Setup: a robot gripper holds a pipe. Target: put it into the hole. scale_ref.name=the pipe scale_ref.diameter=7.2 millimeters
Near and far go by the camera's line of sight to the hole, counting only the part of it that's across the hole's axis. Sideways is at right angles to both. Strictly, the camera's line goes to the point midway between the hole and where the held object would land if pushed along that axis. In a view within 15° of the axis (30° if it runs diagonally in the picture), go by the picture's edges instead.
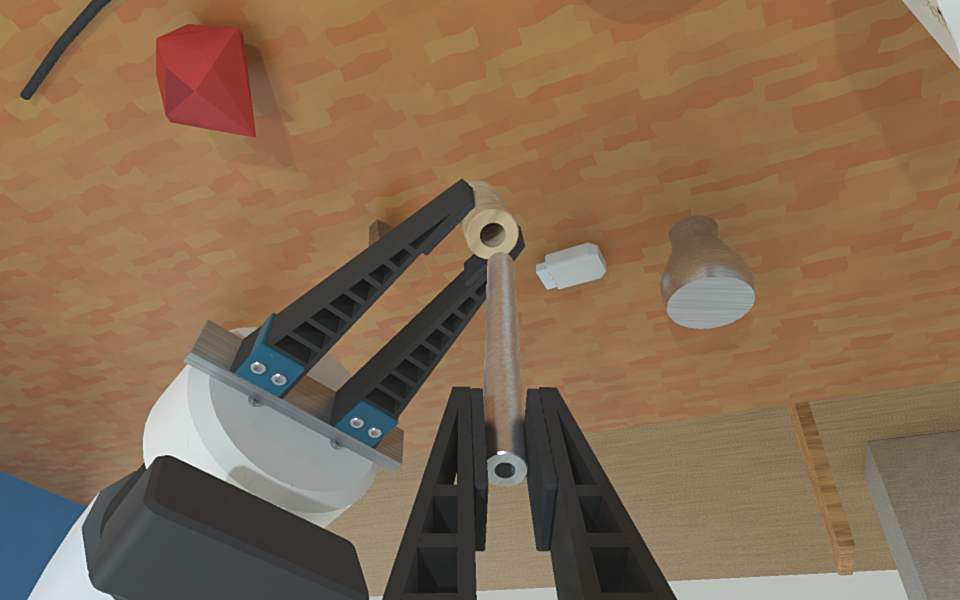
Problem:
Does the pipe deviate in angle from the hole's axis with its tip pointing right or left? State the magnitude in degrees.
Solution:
9° right
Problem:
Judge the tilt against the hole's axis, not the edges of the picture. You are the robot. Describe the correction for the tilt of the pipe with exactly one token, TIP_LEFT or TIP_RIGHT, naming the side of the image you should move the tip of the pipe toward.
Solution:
TIP_LEFT
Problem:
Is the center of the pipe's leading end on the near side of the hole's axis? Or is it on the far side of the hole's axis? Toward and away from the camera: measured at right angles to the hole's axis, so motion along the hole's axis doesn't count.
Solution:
far side
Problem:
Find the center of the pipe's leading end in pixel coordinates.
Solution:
(500, 264)
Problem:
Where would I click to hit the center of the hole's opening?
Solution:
(492, 235)
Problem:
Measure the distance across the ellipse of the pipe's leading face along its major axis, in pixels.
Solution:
27
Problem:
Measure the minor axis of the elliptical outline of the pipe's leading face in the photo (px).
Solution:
24
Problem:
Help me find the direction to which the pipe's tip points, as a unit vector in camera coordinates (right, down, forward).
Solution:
[0.03, -0.46, 0.89]
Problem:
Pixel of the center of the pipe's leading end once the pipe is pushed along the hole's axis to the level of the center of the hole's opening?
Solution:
(492, 246)
